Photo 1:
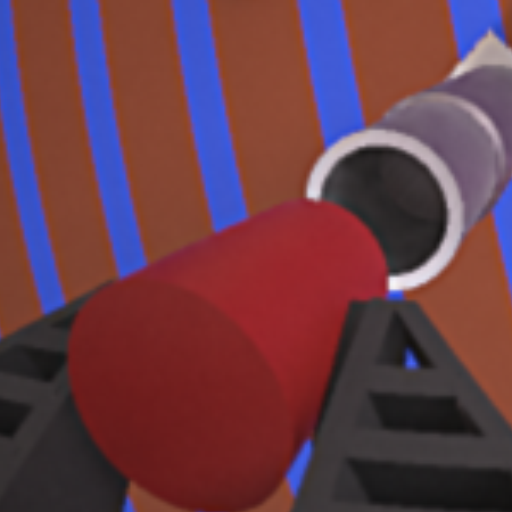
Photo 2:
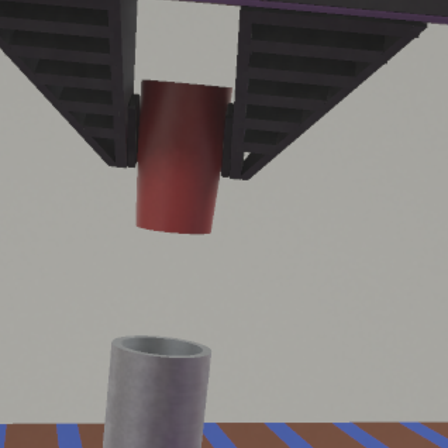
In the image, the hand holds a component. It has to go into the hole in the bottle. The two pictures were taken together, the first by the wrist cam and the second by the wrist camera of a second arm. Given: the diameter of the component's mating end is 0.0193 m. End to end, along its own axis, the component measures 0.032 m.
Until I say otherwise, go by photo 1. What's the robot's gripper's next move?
It's lined up and straight, so guide it straight in.
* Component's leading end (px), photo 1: (314, 274)
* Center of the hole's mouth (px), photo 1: (382, 212)
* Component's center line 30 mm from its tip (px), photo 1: (184, 393)
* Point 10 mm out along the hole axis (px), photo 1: (361, 230)
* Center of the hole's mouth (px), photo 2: (161, 346)
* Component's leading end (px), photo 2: (173, 228)
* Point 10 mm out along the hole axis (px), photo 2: (165, 304)
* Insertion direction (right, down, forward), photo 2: [-0.09, 0.96, 0.28]
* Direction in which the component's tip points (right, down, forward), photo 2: [-0.09, 0.96, 0.28]
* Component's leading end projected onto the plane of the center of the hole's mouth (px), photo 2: (161, 346)
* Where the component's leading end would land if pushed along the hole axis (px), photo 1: (382, 212)
